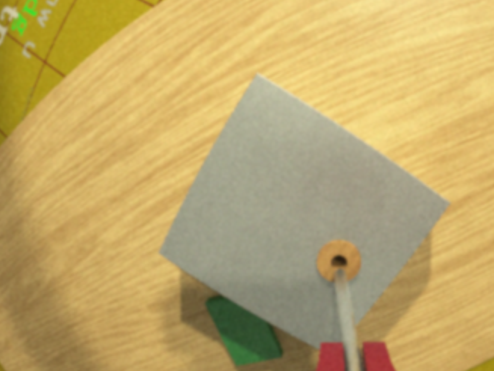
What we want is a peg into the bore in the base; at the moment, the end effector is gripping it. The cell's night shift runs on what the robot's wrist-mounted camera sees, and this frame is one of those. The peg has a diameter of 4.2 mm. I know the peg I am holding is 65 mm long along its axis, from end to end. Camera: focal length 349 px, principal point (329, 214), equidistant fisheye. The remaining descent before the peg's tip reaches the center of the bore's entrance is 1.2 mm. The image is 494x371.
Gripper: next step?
Move the peg 3.7 mm towards the camera. Then guide it straight in.
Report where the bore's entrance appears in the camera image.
(339, 262)
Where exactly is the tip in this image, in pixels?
(339, 274)
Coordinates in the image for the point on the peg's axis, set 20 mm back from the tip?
(344, 305)
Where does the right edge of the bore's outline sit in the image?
(347, 262)
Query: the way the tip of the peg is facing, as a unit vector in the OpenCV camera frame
[-0.04, -0.28, 0.96]
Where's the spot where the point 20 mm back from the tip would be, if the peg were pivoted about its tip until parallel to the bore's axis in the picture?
(341, 303)
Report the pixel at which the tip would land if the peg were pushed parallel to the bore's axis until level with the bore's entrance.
(339, 272)
